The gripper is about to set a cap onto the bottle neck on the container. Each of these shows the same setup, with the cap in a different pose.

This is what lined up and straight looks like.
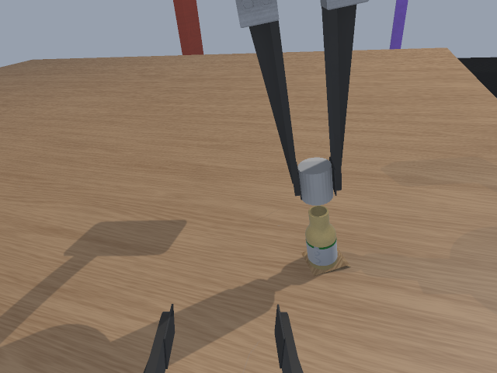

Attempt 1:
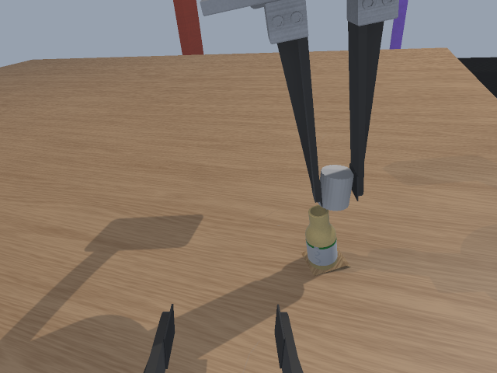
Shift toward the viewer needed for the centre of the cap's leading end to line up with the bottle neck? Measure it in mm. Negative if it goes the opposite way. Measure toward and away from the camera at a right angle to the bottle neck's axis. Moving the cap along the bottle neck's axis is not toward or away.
4.5
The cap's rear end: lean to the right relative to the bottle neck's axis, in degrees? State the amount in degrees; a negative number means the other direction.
9.5
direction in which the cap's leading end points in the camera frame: [0.02, 0.87, 0.49]
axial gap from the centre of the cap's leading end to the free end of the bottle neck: 2.7 mm

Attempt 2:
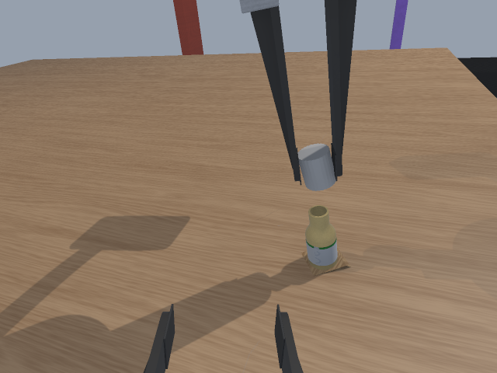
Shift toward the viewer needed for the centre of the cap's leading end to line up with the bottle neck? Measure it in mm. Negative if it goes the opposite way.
8.6
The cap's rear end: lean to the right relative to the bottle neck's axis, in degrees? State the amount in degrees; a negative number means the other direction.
-8.2
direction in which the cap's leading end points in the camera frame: [0.33, 0.80, 0.49]
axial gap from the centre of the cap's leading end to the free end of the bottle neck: 16.7 mm

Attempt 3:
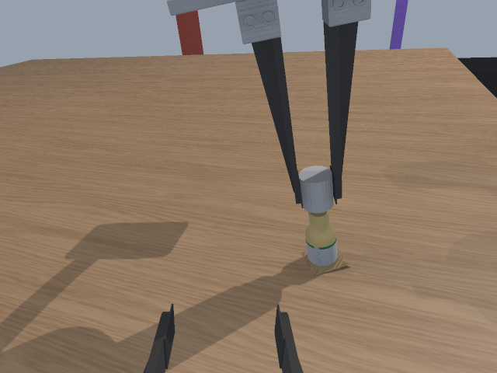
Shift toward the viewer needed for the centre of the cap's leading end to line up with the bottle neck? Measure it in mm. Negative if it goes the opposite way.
0.1
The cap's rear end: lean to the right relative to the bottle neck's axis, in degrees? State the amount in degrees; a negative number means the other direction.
-0.1
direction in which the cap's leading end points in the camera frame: [0.19, 0.83, 0.52]
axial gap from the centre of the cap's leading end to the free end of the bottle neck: 5.9 mm

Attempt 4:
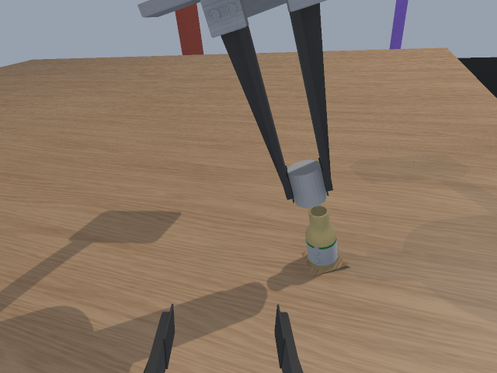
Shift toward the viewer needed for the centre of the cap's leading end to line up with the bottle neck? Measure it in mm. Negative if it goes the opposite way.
-3.1
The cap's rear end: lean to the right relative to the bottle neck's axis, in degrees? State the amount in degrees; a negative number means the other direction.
-6.2
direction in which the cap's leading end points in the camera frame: [0.29, 0.86, 0.43]
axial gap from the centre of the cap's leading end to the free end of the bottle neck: 12.3 mm

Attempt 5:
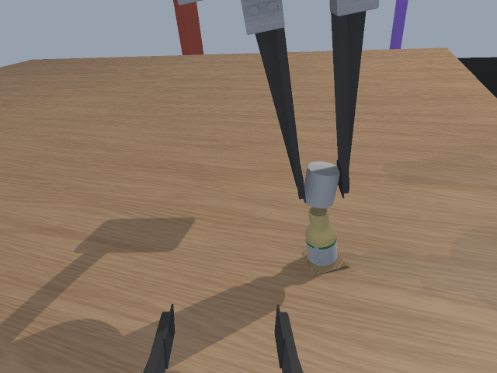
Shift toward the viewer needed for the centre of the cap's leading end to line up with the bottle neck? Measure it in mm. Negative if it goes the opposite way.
0.6
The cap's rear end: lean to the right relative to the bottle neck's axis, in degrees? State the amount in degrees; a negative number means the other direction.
13.9
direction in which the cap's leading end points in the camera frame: [-0.06, 0.87, 0.49]
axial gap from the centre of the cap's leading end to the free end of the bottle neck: 8.5 mm

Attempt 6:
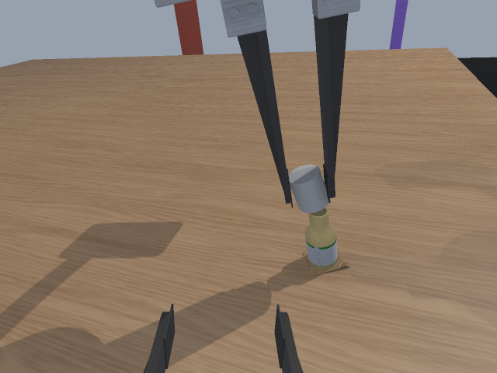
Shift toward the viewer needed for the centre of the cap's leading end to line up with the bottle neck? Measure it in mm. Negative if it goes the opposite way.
-3.4
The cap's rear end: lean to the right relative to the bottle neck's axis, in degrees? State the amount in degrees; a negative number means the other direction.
-11.2
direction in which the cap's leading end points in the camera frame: [0.38, 0.79, 0.48]
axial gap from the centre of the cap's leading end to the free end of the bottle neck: 9.6 mm

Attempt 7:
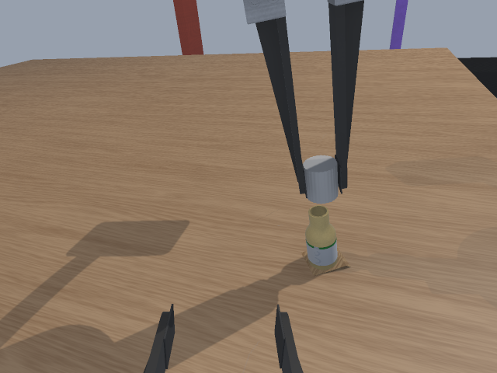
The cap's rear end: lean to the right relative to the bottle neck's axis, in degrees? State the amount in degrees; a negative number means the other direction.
0.7
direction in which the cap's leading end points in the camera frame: [0.18, 0.83, 0.53]
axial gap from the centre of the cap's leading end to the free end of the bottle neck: 12.7 mm
